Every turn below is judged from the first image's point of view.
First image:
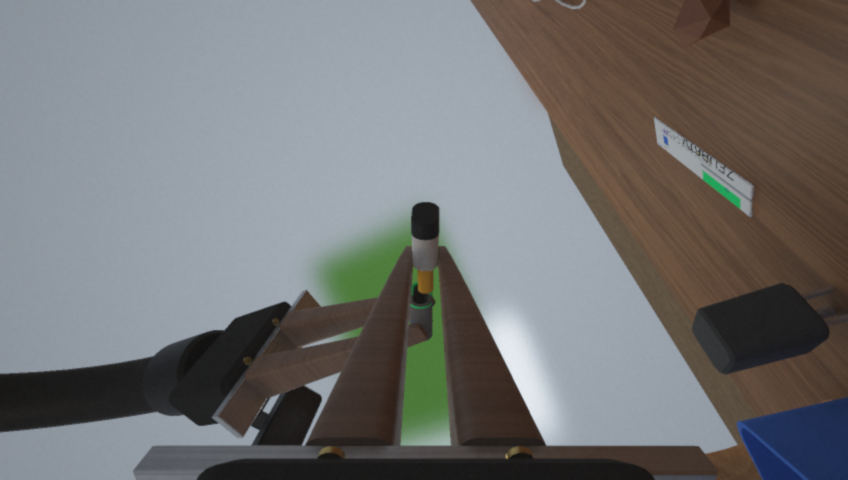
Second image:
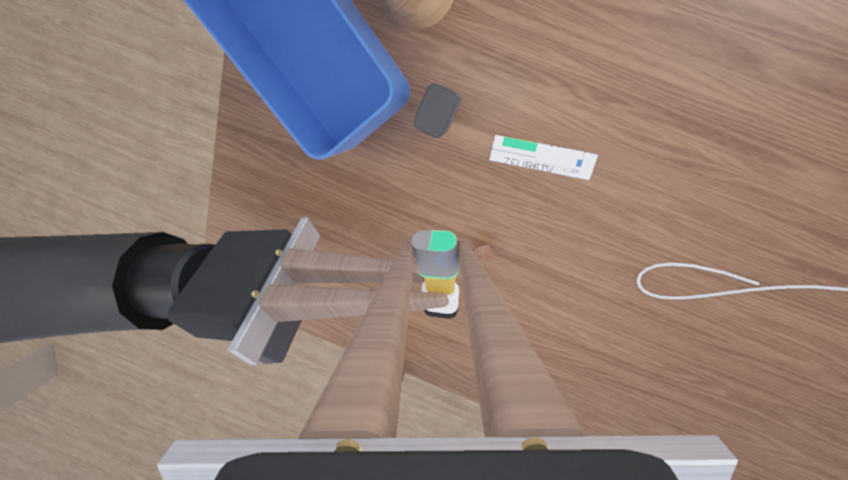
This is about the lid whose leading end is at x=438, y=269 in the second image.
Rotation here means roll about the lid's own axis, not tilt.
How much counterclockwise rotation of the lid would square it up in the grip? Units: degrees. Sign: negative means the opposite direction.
-10
